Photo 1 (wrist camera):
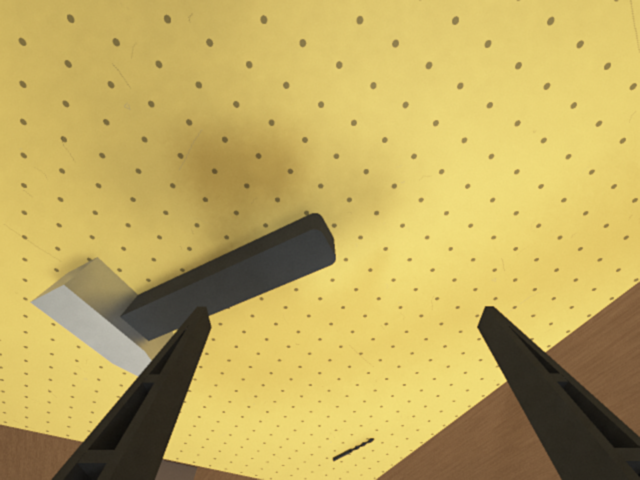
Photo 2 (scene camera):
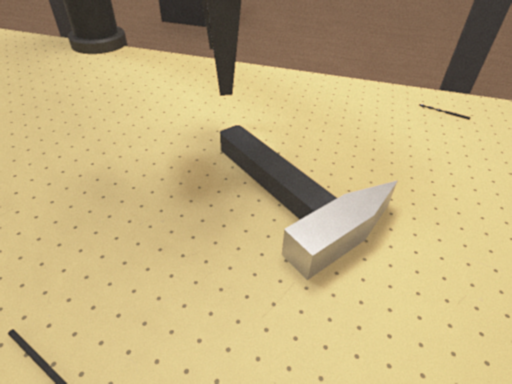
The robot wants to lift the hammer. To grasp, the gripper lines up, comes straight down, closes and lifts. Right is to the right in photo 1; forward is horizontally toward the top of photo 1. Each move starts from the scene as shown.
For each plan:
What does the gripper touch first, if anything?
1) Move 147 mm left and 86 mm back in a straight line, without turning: Nothing
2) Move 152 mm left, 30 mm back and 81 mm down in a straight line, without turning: The hammer
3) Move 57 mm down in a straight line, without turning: Nothing
